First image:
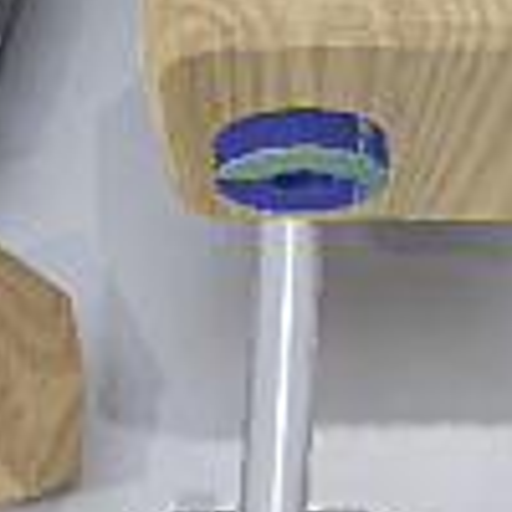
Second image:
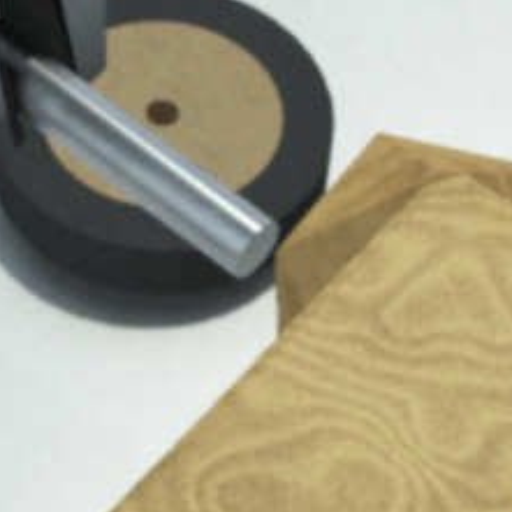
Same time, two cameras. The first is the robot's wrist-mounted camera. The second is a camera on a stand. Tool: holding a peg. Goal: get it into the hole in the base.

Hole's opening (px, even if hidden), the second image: [307, 360]
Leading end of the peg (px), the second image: [256, 250]
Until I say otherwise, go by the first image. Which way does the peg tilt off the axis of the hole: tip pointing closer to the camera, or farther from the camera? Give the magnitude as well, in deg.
1° farther
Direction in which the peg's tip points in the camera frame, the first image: [0.06, -0.99, 0.15]
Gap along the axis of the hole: 9 mm
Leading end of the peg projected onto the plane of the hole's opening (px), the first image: [286, 152]
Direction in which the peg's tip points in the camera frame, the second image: [0.78, 0.55, -0.29]
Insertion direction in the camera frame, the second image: [0.82, 0.51, -0.27]
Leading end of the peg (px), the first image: [288, 230]
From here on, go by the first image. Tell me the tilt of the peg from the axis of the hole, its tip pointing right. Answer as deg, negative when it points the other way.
4
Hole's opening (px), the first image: [301, 184]
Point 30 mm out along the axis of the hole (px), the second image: [86, 215]
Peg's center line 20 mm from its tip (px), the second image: [115, 145]
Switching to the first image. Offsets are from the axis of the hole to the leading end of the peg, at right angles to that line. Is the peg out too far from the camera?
No
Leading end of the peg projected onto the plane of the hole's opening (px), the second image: [326, 295]
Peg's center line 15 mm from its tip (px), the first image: [281, 365]
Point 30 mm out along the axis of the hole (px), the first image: [306, 437]
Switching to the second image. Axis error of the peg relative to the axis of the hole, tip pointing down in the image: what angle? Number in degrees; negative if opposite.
3
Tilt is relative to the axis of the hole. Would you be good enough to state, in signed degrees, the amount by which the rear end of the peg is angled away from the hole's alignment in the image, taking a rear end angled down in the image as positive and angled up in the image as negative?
-3°
